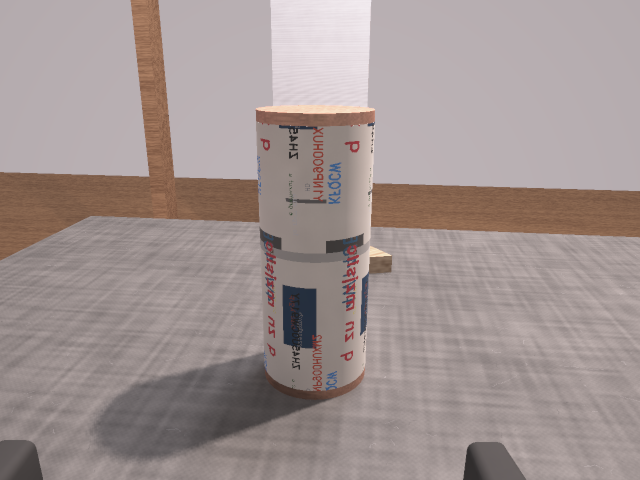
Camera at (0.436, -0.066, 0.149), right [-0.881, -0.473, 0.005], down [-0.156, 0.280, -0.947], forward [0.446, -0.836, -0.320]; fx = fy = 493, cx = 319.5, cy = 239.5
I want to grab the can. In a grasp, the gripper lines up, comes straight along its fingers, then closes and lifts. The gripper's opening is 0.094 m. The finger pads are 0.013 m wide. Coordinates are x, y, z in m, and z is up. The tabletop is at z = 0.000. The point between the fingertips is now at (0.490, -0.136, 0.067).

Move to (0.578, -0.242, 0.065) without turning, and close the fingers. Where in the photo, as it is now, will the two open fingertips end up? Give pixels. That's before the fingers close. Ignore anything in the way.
(134, 255) and (328, 256)

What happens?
A finger hits the can on the way in.

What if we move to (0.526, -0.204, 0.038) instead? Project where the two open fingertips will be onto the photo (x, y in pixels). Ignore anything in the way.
(159, 374) and (402, 375)

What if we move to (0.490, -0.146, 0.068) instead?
(79, 433) and (474, 435)

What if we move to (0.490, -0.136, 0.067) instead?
(39, 463) and (463, 464)

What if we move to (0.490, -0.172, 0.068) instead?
(159, 377) and (494, 378)

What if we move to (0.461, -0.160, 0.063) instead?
(214, 453) and (609, 455)

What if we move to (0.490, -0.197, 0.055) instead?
(220, 370) and (503, 371)

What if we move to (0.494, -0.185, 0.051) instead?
(186, 396) and (479, 397)

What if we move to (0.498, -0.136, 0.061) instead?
(22, 473) and (426, 474)
